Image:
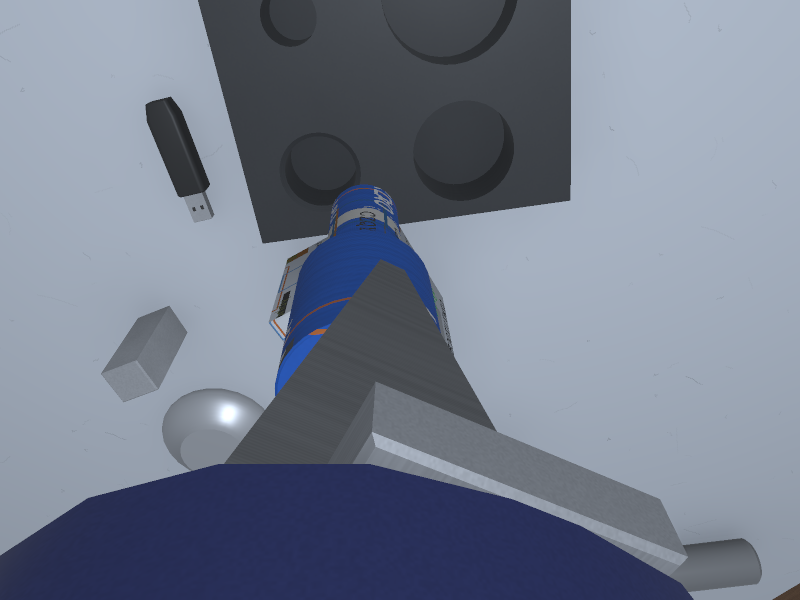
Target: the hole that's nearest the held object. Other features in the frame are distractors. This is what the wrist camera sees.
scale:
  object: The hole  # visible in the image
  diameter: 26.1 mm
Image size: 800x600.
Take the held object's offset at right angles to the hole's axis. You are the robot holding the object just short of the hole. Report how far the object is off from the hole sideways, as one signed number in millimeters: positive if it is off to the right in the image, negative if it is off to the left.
+17.1 mm

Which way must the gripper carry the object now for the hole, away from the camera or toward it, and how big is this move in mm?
Toward the camera, 1.8 mm.
